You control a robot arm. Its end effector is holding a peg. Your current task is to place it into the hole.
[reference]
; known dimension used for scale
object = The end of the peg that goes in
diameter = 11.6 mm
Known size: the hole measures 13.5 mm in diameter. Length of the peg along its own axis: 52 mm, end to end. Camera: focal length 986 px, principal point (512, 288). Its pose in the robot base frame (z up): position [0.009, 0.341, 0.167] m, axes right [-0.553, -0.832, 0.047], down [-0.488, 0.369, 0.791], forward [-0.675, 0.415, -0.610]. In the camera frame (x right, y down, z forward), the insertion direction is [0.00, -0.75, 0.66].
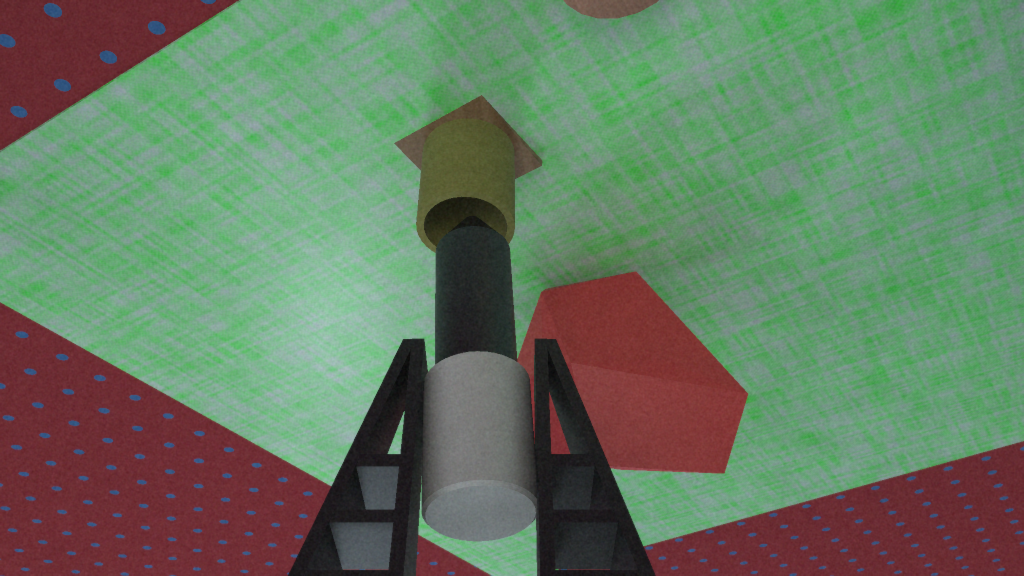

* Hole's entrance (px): (465, 227)
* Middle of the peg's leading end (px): (472, 221)
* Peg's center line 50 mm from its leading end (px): (480, 497)
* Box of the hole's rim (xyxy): [423, 196, 507, 255]
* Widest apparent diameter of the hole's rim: 83 px
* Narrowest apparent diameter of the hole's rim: 59 px
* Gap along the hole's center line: 0 mm
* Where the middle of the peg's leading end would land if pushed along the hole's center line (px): (472, 220)
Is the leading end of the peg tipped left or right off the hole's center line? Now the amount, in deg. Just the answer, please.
Left, 3°
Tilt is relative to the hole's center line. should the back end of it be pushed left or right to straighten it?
left
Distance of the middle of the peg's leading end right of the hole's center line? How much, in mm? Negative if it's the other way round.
1
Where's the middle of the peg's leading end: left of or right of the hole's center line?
Right
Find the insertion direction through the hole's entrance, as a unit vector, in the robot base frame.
[-0.08, 0.00, -1.00]
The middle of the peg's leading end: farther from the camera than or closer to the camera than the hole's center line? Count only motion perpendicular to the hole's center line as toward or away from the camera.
Closer
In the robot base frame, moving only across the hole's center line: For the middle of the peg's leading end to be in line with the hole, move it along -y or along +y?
+y
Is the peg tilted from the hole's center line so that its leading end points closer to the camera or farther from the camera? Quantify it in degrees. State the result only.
Farther, 1°
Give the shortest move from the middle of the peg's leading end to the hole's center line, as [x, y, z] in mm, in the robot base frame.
[-0.6, 1.7, 0.1]
